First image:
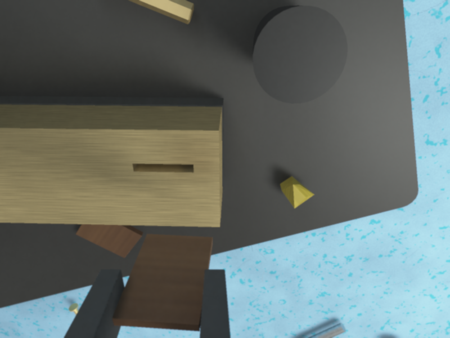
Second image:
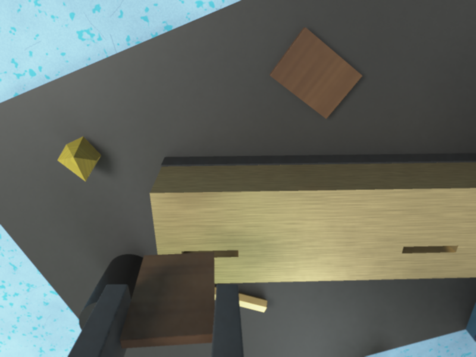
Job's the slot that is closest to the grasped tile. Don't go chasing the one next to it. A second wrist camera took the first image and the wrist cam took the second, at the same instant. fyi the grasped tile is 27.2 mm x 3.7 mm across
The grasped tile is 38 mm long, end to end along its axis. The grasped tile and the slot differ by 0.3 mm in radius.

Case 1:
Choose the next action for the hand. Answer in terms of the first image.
Swing the grasped tile's back end 2° to the right, pivoting on its leading end. Shift the grasped tile 16 mm to the left and 15 mm toward the viewer. Then push it straight in.
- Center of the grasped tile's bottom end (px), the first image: [179, 238]
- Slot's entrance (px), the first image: [163, 168]
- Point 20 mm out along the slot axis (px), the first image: [153, 193]
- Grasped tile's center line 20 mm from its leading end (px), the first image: [169, 277]
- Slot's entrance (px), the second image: [210, 254]
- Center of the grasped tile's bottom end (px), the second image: [179, 257]
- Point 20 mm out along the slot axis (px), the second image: [208, 283]
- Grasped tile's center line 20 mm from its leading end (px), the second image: [174, 294]
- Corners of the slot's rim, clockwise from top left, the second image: [181, 251], [238, 250], [238, 257], [182, 258]
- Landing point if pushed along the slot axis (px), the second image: [186, 222]
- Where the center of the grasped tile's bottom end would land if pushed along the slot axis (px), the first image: [188, 201]
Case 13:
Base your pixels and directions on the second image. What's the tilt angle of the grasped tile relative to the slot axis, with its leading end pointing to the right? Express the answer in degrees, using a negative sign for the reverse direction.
-2
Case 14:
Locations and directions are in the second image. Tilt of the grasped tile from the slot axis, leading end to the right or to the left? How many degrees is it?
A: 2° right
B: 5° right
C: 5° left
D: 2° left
D
